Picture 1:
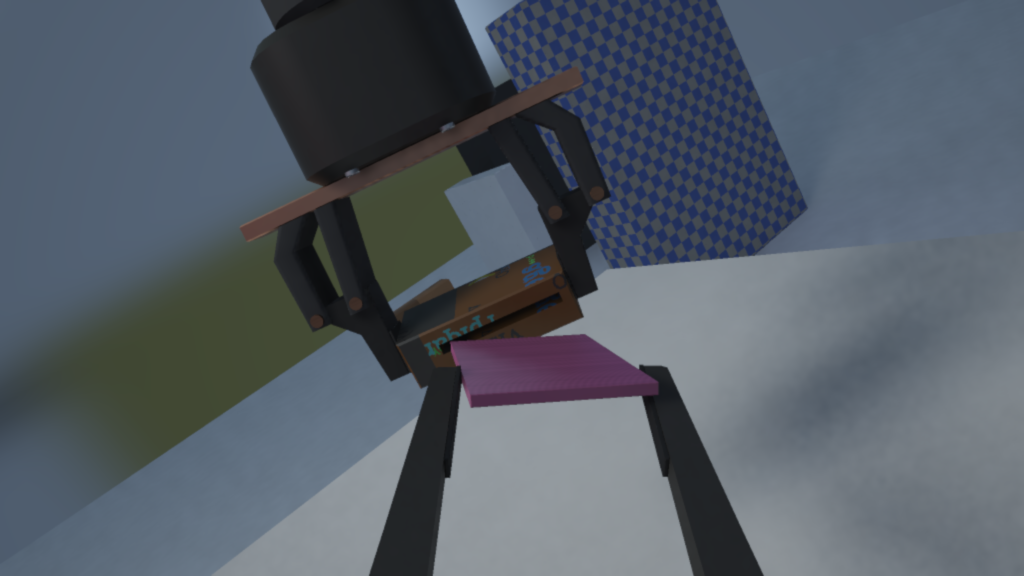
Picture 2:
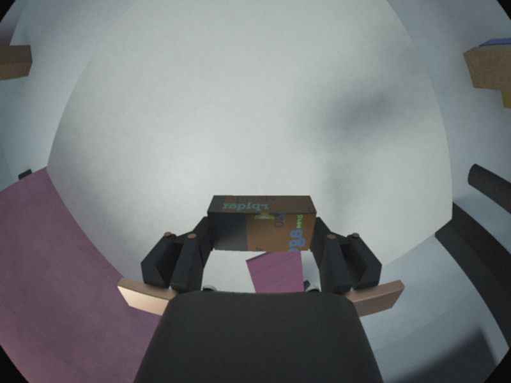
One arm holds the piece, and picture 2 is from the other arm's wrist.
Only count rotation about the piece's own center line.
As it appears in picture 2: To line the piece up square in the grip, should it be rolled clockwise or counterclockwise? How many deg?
counterclockwise, 2°

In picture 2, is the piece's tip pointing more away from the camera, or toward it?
toward

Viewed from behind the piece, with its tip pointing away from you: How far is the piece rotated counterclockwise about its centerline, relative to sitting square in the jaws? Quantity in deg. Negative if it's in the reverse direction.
2

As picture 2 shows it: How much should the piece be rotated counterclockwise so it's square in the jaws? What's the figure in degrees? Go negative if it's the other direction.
2
